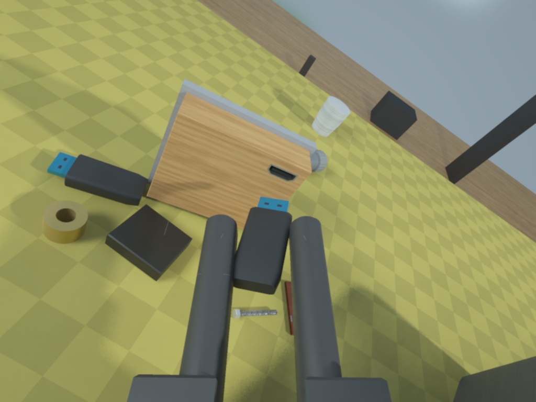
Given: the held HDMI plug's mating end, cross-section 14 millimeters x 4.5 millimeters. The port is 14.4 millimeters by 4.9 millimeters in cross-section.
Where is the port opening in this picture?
[281, 173]

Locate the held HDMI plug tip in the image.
[274, 201]

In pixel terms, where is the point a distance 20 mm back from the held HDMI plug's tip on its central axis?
[266, 233]

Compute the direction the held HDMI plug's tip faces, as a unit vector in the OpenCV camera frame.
[0.20, -0.71, 0.68]

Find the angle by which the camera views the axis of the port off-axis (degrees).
40.7°

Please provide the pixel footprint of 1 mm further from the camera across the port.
1.5

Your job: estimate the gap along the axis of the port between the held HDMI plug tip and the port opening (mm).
14.5 mm

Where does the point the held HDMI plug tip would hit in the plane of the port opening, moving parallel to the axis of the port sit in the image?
[274, 181]

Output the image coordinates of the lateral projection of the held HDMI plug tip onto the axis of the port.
[282, 193]

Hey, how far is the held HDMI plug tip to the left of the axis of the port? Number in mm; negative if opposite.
3.6

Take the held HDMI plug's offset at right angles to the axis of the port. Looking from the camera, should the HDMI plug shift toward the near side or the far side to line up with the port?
Near side

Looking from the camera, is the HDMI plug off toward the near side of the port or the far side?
Far side

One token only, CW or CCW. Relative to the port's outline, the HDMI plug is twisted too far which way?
CCW

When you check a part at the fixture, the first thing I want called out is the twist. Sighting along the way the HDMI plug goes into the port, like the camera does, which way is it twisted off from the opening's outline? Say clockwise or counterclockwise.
counterclockwise
